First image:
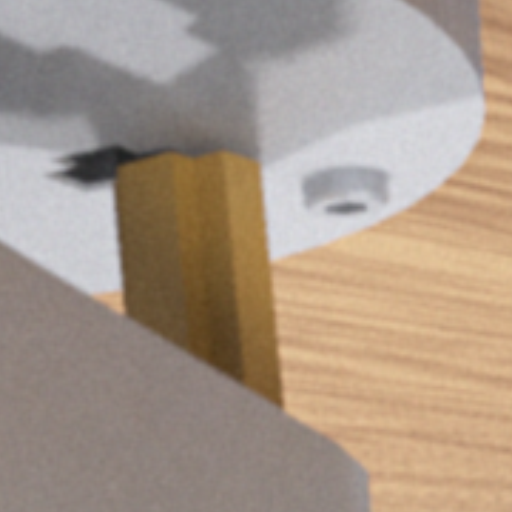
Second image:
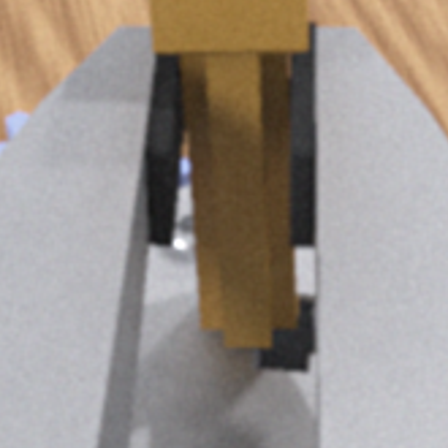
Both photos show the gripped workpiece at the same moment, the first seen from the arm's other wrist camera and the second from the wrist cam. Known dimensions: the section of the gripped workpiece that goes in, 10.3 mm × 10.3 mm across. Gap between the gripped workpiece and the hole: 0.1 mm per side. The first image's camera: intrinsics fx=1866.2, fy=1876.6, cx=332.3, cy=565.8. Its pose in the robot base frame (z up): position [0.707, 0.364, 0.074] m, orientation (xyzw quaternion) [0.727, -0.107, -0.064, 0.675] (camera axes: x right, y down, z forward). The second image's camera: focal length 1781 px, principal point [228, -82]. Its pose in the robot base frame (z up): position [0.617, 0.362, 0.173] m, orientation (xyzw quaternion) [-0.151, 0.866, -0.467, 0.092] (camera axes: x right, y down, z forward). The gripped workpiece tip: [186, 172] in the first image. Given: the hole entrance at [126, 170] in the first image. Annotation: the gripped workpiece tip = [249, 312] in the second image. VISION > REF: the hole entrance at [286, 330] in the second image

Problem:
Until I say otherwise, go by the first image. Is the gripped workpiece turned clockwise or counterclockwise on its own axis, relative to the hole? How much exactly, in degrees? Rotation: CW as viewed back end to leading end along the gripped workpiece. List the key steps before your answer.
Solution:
Across its leading end, its midline runs from [132, 187] to [242, 156]
Matched to the hole, that would run from [128, 186] to [245, 157]
So it's rolled about 5° counterclockwise
=> 5° counterclockwise

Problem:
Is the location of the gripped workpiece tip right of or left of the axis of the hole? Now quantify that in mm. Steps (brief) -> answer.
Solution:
Leading end at [186, 172], hole at [126, 170]
Gap along the axis ≈ 0.4 mm
Pushed straight in, it lands at [185, 166]
Its miss has a component of 60.0 px right
Scale that way ≈ 13.41 px/mm
Offset = 60.0 / 13.41 = 4.5 mm
=> 4.5 mm right

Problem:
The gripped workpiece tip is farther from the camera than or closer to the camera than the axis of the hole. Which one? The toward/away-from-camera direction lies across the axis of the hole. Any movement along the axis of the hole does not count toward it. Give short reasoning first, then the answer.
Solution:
The first image: leading end at [186, 172], hole at [126, 170]
The second image: leading end at [249, 312], hole at [286, 330]
Let g be the gap along the axis, d the offset away from the first image's camera, and s the offset to the right in the first image
s ≈ 4.5 mm
In the first image it looks 0.2 mm out along the axis: 0.96 g + 0.29 d = 0.2
In the second image it looks -4.0 mm across the axis (right is positive): 0.61 d - 0.79 s = -4.0
Solving: g = 0.4 mm, d = -0.7 mm
=> closer

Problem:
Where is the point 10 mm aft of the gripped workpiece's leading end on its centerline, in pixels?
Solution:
[198, 304]

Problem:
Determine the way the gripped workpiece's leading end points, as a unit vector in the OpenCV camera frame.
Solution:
[-0.10, -0.99, 0.06]

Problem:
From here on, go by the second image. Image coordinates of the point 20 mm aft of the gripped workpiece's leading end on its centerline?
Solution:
[241, 165]

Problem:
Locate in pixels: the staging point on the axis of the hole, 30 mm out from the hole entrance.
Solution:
[286, 110]

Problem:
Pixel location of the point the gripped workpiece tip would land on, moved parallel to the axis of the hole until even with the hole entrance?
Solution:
[249, 315]

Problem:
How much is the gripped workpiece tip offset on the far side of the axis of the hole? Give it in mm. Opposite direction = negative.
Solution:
+2.2

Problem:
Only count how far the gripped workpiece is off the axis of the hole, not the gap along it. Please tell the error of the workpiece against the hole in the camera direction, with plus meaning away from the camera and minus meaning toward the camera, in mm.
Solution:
+2.2 mm
